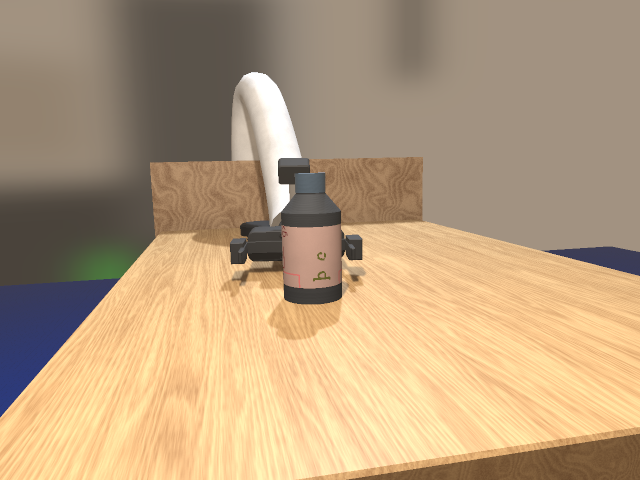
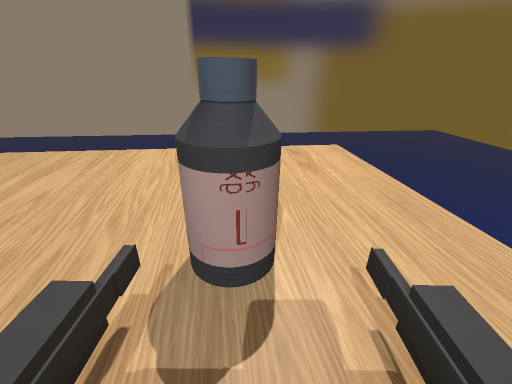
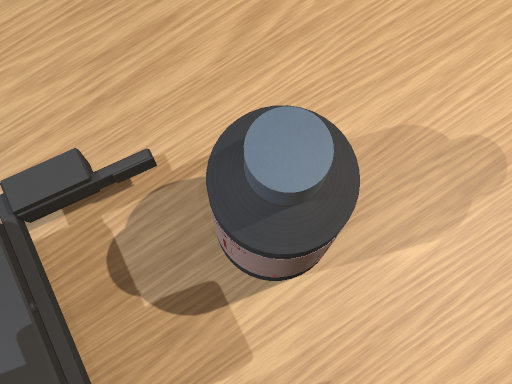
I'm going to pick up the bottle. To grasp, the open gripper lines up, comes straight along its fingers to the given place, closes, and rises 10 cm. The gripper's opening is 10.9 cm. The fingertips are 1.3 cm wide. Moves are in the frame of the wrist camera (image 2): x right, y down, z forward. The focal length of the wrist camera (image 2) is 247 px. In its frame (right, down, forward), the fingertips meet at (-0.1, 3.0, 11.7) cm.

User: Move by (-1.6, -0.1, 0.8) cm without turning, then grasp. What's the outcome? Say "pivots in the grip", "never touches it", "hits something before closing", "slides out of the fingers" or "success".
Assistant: never touches it

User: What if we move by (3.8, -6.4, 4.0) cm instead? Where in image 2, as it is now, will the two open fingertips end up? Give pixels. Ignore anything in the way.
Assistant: (228, 137) and (400, 139)
